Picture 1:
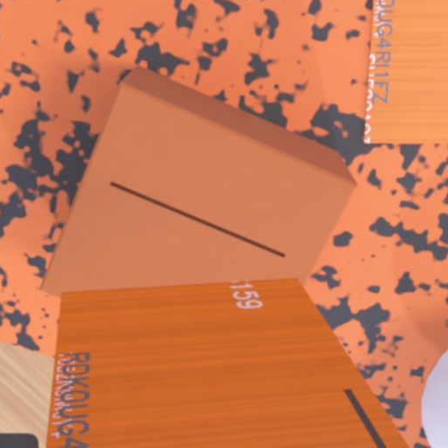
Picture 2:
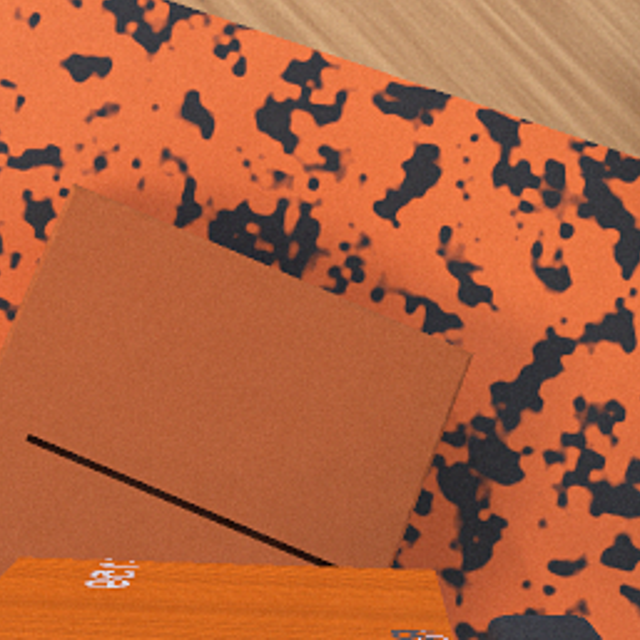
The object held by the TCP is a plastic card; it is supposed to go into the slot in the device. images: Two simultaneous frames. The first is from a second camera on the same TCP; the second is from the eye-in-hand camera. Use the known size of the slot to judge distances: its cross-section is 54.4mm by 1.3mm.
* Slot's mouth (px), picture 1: (198, 220)
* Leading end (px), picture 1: (181, 286)
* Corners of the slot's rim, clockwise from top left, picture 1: (114, 182), (282, 253), (280, 256), (113, 186)
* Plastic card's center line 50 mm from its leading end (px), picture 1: (218, 418)
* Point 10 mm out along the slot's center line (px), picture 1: (197, 232)
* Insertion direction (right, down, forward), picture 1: [0.05, -0.30, 0.95]
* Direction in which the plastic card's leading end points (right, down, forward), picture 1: [-0.14, -0.30, 0.94]
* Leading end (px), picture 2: (223, 566)
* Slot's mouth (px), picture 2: (182, 503)
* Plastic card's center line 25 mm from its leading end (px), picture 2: (205, 621)
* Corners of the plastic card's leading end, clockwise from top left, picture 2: (30, 557), (423, 569), (423, 576), (30, 564)
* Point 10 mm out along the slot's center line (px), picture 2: (188, 517)
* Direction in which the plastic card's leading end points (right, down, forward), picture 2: [0.14, 0.12, 0.98]
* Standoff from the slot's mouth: 42.9 mm
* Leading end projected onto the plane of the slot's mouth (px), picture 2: (194, 498)
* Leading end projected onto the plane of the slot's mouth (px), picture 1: (191, 222)

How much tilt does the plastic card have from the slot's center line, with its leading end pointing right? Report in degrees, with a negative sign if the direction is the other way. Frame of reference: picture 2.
10.7

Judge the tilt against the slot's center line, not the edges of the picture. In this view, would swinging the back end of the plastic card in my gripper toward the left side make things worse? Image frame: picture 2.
Yes

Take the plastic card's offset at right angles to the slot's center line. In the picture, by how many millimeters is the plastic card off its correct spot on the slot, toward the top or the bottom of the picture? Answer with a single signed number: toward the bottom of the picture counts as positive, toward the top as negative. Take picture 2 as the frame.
-0.8 mm

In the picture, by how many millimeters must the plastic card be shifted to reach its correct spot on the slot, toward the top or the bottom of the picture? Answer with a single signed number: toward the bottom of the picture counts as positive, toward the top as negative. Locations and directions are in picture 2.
+0.8 mm

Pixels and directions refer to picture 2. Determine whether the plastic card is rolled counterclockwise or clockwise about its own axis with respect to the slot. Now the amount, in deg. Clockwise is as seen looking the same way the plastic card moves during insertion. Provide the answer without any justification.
Counterclockwise, 23.2 deg

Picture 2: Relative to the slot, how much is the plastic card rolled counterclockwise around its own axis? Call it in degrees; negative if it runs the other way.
23.2

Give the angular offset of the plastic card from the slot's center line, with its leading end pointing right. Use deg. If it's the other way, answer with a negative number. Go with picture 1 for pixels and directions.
-10.7

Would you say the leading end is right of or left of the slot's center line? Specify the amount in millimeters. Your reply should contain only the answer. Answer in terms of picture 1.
Left, 1.8 mm

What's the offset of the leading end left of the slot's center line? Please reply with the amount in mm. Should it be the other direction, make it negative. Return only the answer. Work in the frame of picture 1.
1.8
